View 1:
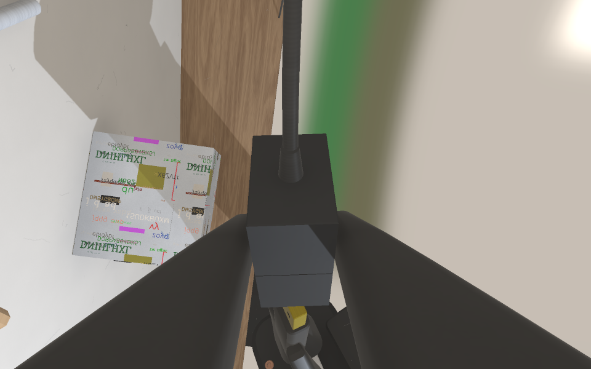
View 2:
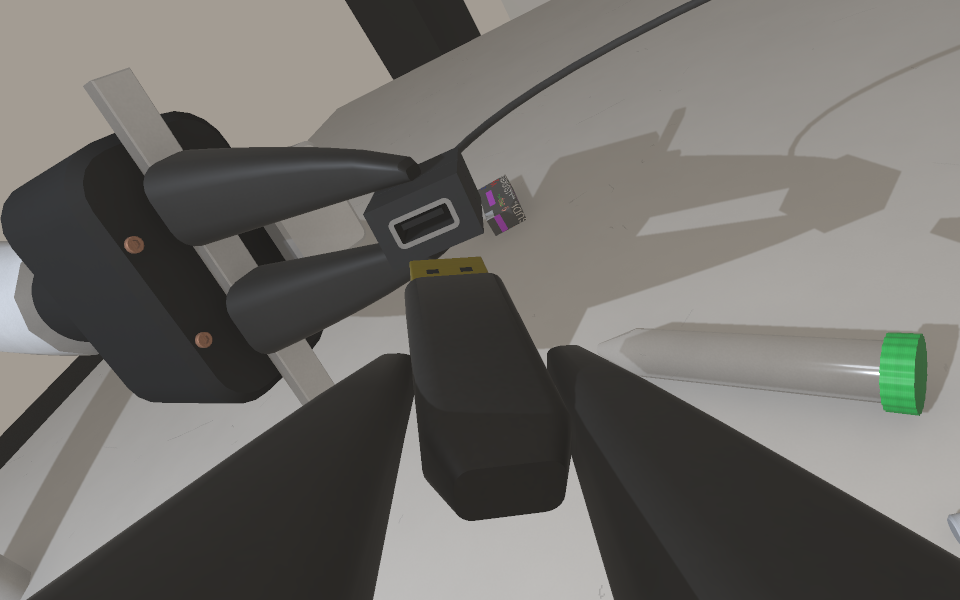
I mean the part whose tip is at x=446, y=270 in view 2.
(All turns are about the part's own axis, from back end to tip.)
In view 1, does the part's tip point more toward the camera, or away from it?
toward

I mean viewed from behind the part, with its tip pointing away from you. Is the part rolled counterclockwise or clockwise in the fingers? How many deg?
clockwise, 1.9°

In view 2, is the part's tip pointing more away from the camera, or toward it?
away
